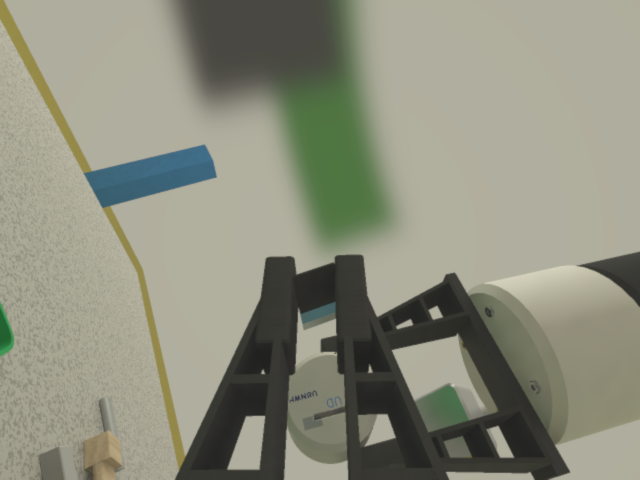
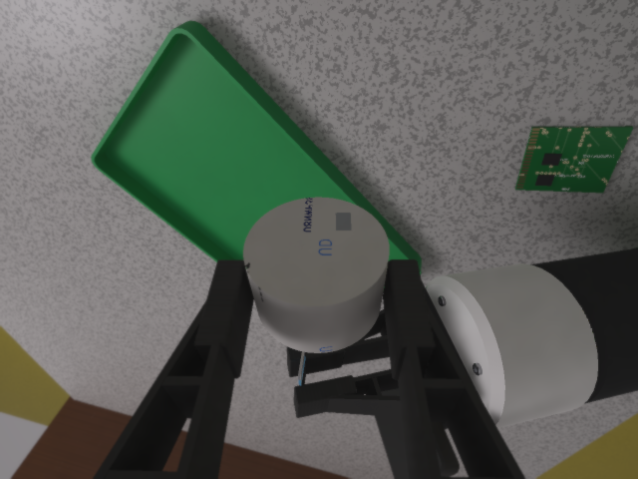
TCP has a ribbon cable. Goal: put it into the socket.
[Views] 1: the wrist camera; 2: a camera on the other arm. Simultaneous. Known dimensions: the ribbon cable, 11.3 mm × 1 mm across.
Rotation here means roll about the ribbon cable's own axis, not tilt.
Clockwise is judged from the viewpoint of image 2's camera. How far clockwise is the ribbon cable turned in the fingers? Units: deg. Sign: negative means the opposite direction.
+20
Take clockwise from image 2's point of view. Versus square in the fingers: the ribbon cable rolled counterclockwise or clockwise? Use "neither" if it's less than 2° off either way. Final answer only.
clockwise
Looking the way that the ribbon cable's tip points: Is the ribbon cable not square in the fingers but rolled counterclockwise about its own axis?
yes
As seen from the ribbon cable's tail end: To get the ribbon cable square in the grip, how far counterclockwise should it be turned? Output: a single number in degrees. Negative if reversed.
-20
